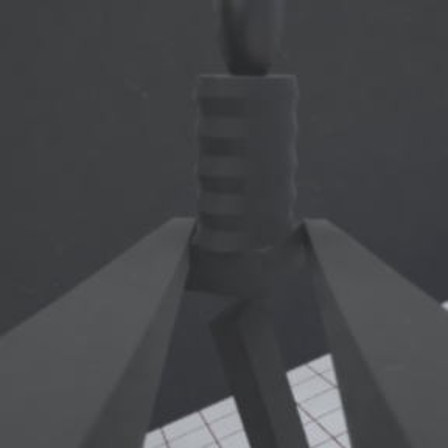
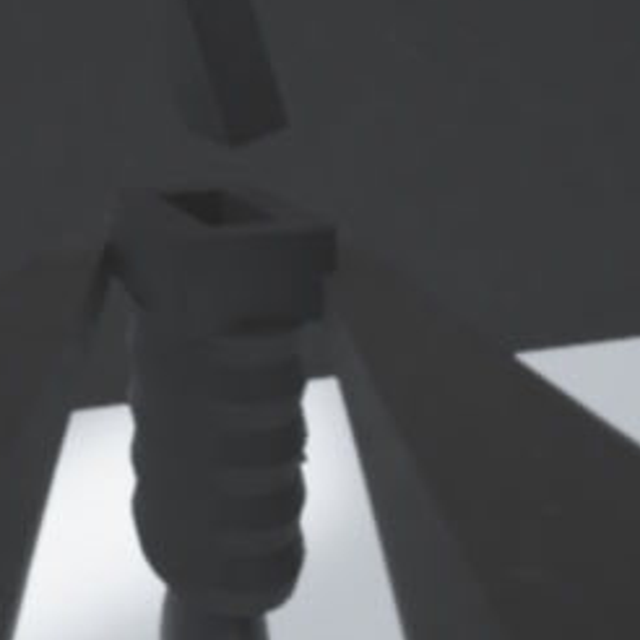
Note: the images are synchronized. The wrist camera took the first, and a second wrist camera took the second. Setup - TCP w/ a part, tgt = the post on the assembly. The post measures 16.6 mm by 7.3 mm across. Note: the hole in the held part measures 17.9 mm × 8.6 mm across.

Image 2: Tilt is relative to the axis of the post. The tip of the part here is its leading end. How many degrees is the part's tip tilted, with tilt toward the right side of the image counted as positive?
18°
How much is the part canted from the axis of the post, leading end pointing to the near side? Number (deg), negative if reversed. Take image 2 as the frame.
-4
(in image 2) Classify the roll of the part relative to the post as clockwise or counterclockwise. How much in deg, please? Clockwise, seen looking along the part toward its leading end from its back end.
Clockwise, 2°
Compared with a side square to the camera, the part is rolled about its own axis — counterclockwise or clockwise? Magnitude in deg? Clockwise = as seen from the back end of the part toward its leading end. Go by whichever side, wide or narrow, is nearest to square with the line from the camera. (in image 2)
Clockwise, 21°
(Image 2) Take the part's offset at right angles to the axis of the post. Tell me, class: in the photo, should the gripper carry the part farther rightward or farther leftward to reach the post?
It should carry it farther rightward.
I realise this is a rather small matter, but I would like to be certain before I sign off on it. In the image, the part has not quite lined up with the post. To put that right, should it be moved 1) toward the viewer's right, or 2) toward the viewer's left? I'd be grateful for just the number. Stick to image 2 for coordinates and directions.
1
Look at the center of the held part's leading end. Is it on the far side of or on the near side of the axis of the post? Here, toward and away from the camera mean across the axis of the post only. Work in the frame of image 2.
Near side
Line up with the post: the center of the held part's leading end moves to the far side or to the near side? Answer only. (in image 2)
Far side
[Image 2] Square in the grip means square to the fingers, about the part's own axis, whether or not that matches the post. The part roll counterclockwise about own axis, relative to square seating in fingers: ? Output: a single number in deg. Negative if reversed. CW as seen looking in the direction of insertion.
-21
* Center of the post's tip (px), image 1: (235, 307)
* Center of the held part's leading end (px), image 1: (246, 275)
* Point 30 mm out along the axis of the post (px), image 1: (196, 187)
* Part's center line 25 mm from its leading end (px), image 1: (247, 168)
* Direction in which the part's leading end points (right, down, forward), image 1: [-0.02, 0.98, 0.22]
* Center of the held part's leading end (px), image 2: (214, 206)
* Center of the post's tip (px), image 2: (235, 128)
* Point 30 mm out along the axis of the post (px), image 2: (305, 344)
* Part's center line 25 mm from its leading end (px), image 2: (214, 402)
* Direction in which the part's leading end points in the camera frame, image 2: [0.00, -0.97, -0.23]
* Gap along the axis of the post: 0.0074 m
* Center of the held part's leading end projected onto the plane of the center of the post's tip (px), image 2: (195, 149)
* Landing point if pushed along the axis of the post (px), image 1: (256, 305)
